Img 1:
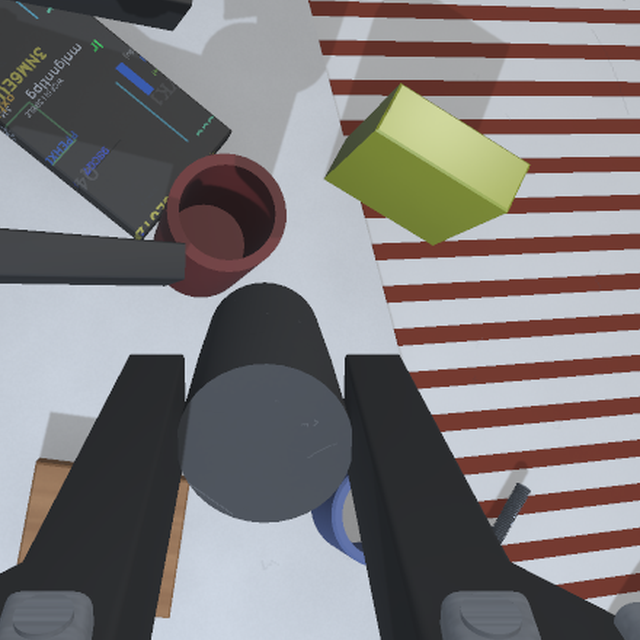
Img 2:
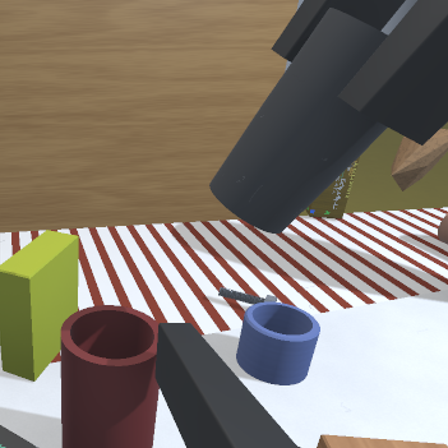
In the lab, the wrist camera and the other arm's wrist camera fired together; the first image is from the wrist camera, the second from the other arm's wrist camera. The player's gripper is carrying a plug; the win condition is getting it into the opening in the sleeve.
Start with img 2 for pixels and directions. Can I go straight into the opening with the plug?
No. Tilt the plug's upper end 28° left and 3° away from the camera, pivoting on its tip. Move the plug 30.2 mm left and 10.6 mm toward the camera. Then guide it straight in.
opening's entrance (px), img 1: (227, 211)
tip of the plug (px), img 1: (264, 334)
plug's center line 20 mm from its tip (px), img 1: (264, 379)
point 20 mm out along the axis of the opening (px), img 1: (242, 191)
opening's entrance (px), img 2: (111, 332)
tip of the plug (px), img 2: (245, 206)
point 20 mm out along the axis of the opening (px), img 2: (114, 270)
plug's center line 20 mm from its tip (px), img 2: (304, 135)
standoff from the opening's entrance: 36.3 mm
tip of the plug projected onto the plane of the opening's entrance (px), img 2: (223, 326)
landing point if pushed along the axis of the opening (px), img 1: (232, 346)
